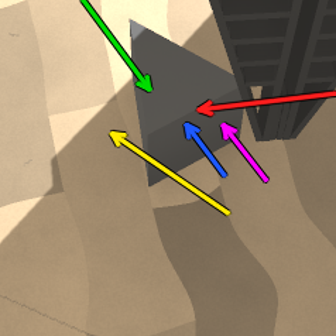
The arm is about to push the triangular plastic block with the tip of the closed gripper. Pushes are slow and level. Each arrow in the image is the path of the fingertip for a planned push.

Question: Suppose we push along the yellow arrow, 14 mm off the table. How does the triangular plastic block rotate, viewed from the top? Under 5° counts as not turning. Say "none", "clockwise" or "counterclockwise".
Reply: clockwise
